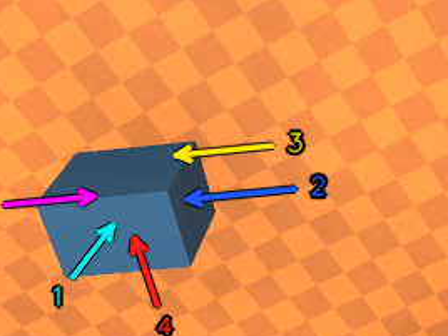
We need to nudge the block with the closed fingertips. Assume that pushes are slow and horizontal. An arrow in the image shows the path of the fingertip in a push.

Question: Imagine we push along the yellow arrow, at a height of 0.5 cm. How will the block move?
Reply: It slides, and turns counterclockwise by about 10° (seen from above).
